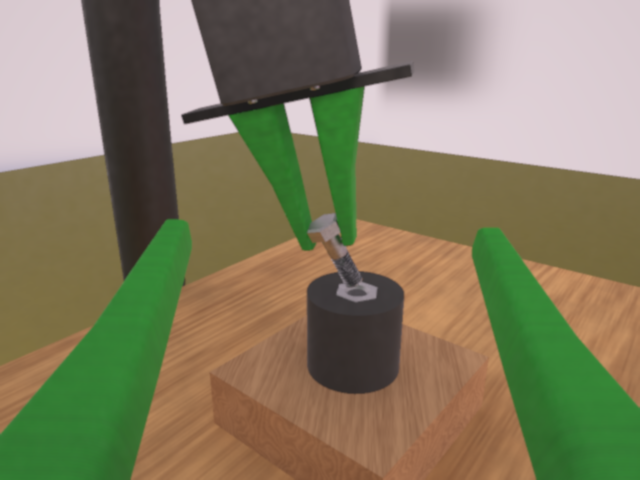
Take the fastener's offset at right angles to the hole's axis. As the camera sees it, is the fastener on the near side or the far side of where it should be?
the near side
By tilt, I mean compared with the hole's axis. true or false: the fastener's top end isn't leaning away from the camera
true
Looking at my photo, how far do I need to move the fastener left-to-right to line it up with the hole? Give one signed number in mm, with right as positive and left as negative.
+2 mm
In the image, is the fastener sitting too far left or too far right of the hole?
Left
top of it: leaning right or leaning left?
left
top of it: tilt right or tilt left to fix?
right
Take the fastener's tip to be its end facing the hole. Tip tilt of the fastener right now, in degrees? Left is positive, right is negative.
-26.3°
